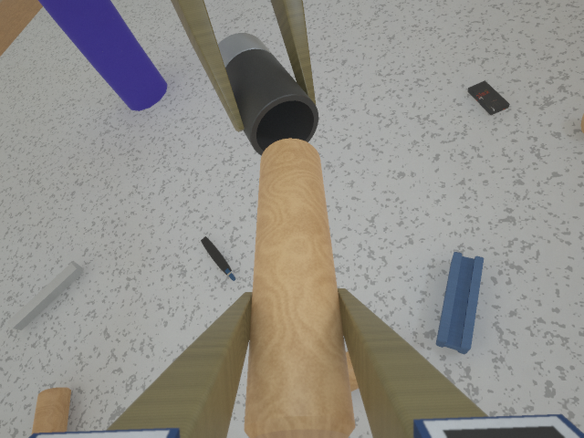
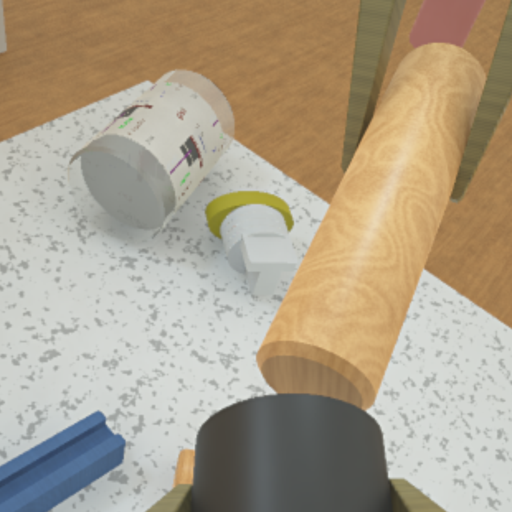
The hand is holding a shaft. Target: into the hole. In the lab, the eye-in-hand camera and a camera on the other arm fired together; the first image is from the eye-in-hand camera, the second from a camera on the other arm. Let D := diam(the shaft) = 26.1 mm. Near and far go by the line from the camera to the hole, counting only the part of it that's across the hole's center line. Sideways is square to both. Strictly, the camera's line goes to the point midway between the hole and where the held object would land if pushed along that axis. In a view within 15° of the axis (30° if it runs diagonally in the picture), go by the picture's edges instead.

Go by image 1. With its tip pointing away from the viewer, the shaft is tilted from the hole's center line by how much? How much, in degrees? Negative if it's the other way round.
+15

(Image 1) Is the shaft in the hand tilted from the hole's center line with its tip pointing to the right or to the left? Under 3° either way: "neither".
Right
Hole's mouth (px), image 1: [285, 129]
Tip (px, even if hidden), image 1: [290, 161]
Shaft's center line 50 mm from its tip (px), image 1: [293, 253]
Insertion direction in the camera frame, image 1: [-0.42, -0.72, 0.56]
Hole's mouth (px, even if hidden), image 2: [289, 442]
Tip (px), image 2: [311, 387]
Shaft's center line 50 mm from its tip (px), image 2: [384, 217]
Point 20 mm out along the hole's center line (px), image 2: [287, 356]
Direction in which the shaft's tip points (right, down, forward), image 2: [-0.37, 0.81, -0.45]
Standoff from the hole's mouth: 15.3 mm
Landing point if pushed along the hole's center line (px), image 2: [314, 454]
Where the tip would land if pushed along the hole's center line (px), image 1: [276, 140]

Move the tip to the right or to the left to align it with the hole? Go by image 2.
Left

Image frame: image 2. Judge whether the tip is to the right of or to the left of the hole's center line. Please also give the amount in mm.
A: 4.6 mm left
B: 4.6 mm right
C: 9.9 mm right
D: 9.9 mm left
B
